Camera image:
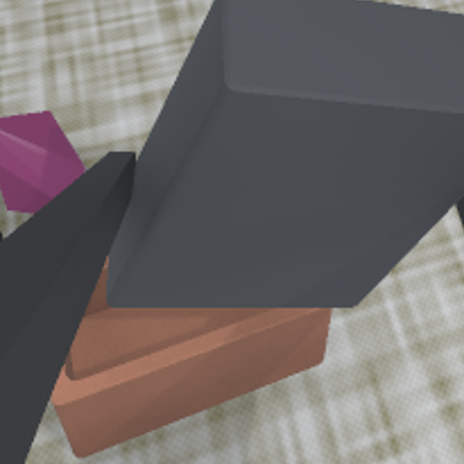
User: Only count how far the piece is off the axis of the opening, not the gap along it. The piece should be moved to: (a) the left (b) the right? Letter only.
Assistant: a
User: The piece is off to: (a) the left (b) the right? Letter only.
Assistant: b
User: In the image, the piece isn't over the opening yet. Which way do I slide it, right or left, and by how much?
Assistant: Left, 12 mm
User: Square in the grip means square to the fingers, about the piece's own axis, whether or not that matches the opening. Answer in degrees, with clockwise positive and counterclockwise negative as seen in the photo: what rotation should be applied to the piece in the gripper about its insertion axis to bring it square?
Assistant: +7°
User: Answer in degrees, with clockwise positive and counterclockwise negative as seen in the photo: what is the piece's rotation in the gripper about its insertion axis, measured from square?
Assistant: -7°
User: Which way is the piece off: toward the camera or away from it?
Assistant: Toward the camera, 4 mm.
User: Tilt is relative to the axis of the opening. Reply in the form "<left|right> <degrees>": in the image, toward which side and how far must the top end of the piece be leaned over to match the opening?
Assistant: left 18
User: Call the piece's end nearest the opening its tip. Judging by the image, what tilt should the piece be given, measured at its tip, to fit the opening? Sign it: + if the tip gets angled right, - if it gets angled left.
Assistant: 18°
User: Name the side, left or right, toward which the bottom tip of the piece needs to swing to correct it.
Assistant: right
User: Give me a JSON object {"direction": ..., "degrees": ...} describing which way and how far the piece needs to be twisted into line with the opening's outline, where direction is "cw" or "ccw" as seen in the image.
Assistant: {"direction": "ccw", "degrees": 12}
